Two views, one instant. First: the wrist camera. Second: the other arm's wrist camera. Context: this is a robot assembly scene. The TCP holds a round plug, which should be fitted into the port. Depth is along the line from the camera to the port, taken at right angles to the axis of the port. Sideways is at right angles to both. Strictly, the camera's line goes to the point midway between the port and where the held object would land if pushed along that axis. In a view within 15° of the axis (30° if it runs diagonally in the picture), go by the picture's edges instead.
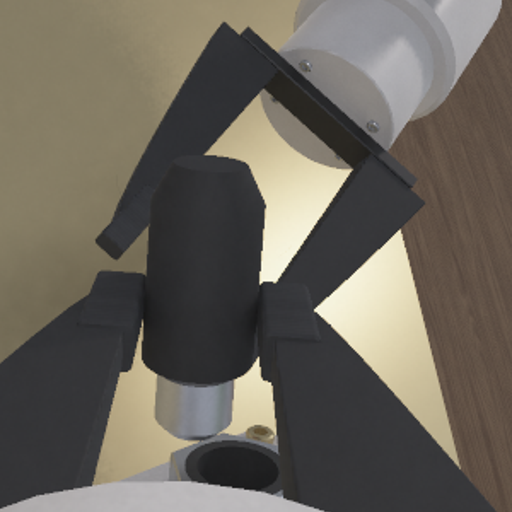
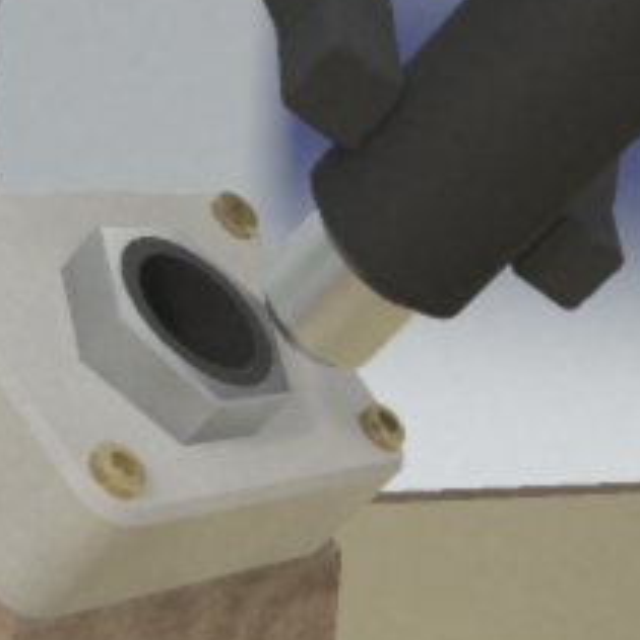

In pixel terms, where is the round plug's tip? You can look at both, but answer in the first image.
(192, 426)

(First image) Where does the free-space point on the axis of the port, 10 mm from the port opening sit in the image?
(242, 418)

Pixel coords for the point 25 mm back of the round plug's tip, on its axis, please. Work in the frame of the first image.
(201, 302)

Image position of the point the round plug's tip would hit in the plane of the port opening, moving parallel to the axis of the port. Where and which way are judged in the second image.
(266, 366)

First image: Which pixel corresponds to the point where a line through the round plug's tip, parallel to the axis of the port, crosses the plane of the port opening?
(189, 458)

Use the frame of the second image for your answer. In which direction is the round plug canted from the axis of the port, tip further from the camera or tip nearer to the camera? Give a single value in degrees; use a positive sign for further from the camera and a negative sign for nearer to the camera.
-1

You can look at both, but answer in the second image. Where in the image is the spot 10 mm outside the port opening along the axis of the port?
(254, 248)

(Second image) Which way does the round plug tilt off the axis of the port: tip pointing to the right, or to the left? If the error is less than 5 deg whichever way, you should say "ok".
ok

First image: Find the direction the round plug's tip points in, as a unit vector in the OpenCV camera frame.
[-0.07, 0.98, 0.17]

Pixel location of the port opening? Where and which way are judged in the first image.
(237, 468)

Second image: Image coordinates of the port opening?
(197, 311)

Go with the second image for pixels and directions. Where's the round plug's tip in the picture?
(303, 327)

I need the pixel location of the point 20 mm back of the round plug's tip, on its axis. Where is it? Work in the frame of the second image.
(427, 198)
